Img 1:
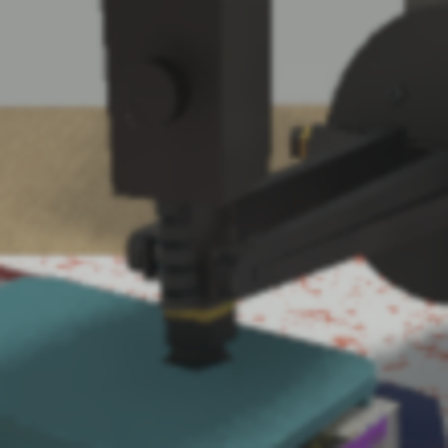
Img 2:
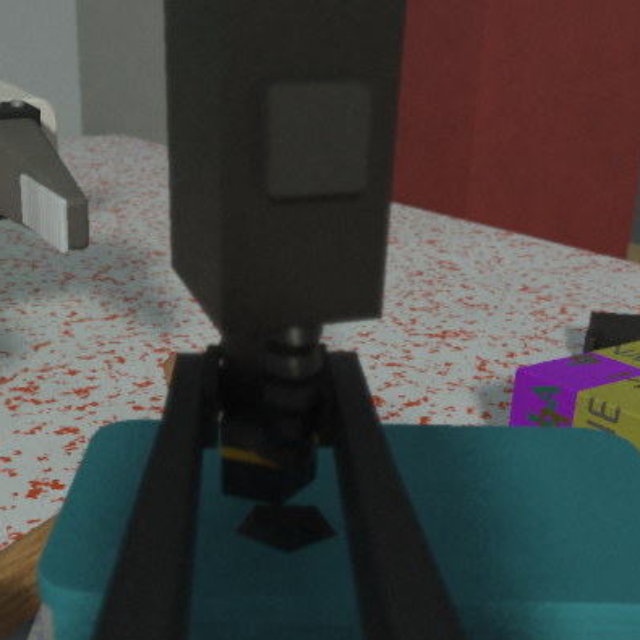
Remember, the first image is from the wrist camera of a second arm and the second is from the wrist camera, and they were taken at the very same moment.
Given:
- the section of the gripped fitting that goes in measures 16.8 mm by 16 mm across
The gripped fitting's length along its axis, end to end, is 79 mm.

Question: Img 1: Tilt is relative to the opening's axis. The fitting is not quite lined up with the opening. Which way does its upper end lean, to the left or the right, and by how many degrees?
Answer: To the right, 3°
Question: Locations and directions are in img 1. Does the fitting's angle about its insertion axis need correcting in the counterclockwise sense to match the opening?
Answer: No.
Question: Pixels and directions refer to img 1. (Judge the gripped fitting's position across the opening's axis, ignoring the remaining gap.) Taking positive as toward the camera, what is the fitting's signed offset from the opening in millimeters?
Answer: +5.5 mm
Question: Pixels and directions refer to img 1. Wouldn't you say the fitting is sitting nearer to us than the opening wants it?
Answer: Yes
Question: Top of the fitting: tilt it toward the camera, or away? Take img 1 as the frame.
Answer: Toward
